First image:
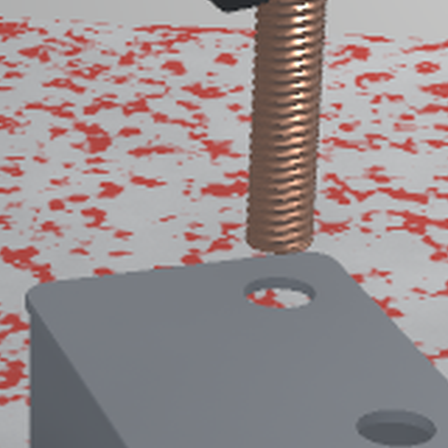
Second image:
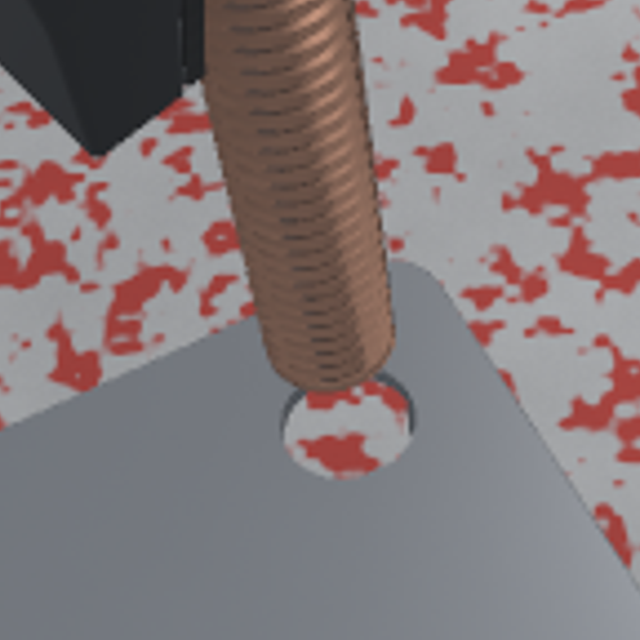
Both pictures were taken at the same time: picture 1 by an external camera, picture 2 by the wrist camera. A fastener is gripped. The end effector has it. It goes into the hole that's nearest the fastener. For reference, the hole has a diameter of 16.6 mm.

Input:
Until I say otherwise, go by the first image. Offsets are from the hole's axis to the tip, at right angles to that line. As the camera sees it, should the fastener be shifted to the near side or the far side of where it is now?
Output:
the near side

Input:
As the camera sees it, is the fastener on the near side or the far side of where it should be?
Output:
the far side

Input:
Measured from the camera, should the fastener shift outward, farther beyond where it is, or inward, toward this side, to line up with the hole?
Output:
Inward
